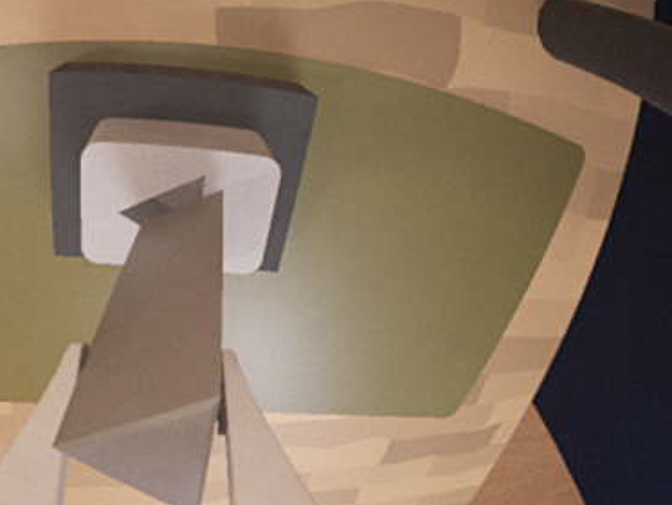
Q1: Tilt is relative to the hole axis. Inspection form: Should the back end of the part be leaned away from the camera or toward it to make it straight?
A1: The back end should be leaned 6° away from the camera.
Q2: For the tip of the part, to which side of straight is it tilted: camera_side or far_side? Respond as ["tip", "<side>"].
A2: ["tip", "far_side"]
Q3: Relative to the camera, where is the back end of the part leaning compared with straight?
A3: Toward the camera
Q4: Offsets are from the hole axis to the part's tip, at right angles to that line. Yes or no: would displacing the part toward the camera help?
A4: Yes
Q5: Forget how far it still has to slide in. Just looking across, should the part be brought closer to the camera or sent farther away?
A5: closer
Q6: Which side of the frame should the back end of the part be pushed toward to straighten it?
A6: Right
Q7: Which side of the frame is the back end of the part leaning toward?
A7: Left
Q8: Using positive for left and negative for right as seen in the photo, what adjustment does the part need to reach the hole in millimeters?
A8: +7.8 mm
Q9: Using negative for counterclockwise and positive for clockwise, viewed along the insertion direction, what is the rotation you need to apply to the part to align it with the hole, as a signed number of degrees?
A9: +2°
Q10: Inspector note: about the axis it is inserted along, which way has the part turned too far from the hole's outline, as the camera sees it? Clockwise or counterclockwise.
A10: counterclockwise
